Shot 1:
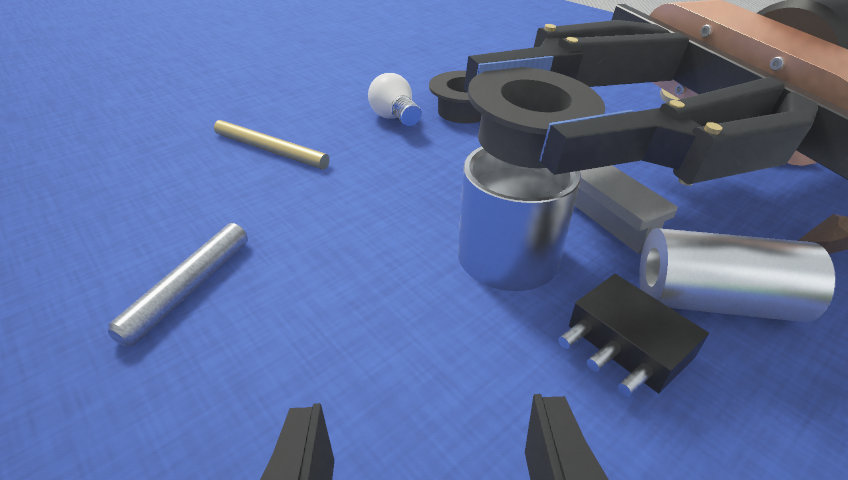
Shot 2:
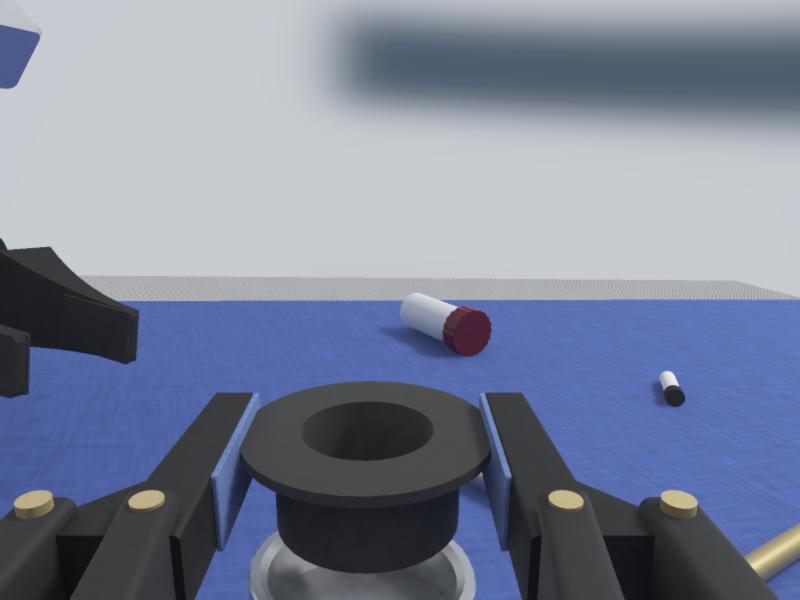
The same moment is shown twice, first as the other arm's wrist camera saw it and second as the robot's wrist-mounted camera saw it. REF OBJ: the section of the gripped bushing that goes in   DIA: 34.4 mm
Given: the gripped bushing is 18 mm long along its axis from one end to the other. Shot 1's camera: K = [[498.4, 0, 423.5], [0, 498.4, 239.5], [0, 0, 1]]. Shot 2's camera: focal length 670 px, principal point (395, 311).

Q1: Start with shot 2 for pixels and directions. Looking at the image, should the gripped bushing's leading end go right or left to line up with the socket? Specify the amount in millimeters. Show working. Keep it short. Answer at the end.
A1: Leading end at (368, 515), socket at (363, 566)
Gap along the axis ≈ 11.0 mm
Pushed straight in, it lands at (365, 566)
Its miss has a component of 2.0 px right
Scale that way ≈ 5.14 px/mm
Offset = 2.0 / 5.14 = 0.4 mm
=> Left, 0.4 mm
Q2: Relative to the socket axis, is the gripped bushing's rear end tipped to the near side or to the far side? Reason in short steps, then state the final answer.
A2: If it were straight, the gripped bushing would be seen about 60° from end-on
It's seen about 57° from end-on
Its rear end leans 60 - 57 = 3° to the near side, so its leading end points to the far side
=> Near side
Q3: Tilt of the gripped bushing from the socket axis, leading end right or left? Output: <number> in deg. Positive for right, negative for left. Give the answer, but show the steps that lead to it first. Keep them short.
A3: Leading end at (368, 515)
10 mm back along its center line: (367, 468)
If it were straight, that would be at (371, 467)
The difference has a component of 3.4 px left
At about 5.34 px/mm, that's 3.4 / 5.34 = 0.6 mm
Its rear end leans asin(0.6 / 10) = 3° that way, so its leading end points right
=> 3
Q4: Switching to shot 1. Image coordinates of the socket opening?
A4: (521, 168)
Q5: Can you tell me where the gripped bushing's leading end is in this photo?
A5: (524, 141)
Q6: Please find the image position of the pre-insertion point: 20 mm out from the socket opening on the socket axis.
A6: (529, 119)
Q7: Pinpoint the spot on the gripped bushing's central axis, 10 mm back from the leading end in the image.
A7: (530, 116)
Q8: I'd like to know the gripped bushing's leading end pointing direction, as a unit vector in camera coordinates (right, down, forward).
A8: [-0.08, 0.74, 0.67]
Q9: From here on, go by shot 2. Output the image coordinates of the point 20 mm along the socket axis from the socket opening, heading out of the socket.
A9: (368, 472)
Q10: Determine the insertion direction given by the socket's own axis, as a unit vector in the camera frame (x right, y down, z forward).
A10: [-0.06, 0.97, 0.23]
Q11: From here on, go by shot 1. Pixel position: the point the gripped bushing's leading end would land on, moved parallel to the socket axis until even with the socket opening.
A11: (520, 167)
